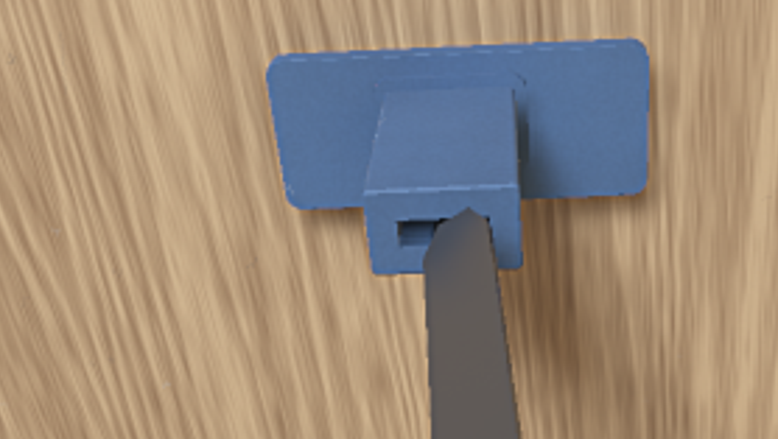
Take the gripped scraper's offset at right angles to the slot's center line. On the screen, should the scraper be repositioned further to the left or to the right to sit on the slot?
It should be repositioned further to the left.

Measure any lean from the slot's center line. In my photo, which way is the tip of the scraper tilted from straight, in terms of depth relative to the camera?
Toward the camera

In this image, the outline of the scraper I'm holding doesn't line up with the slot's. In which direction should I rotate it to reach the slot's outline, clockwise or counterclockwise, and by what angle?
Clockwise, 29°.

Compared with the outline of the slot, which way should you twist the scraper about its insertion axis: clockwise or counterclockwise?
Twist it clockwise.

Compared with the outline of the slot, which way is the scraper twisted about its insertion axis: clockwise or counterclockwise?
It's twisted counterclockwise.

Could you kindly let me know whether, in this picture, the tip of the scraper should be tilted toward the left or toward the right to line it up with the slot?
The tip should be tilted toward the right.

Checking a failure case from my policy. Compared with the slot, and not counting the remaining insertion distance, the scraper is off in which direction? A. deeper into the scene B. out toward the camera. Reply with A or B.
B

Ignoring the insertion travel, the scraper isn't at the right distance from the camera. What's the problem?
It's too close to the camera.

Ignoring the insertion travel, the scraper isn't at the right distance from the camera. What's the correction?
Move it farther from the camera.
